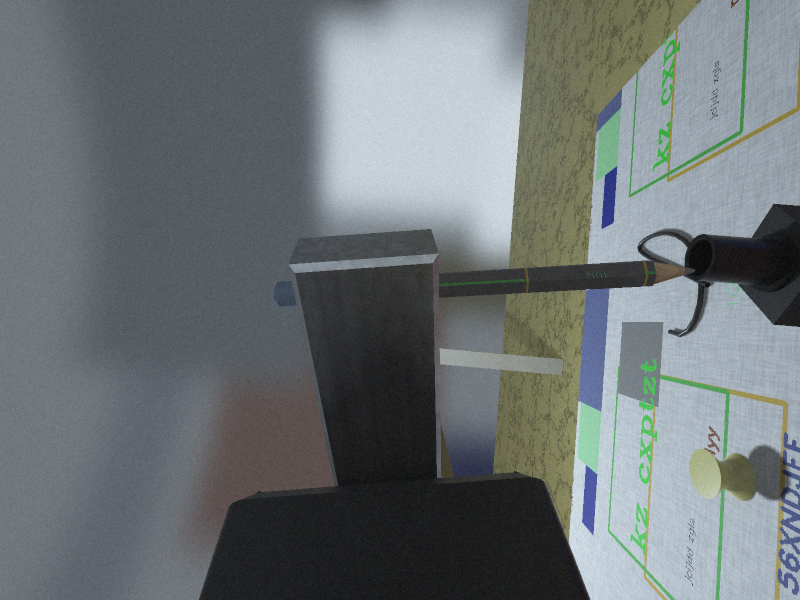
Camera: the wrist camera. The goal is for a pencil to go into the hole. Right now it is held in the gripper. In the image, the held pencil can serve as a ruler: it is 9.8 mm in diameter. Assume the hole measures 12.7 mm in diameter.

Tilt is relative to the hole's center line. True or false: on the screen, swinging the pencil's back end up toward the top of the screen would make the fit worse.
False

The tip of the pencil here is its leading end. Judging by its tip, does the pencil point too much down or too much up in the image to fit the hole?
up

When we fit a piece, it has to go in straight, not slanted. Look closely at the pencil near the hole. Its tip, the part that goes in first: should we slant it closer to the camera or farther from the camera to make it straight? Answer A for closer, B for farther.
B

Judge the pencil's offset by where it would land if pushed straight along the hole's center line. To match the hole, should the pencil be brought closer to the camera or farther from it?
Farther

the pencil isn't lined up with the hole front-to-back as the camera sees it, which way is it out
forward, toward the camera

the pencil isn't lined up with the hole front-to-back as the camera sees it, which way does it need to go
back, away from the camera

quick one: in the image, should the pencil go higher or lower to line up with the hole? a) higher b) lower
a
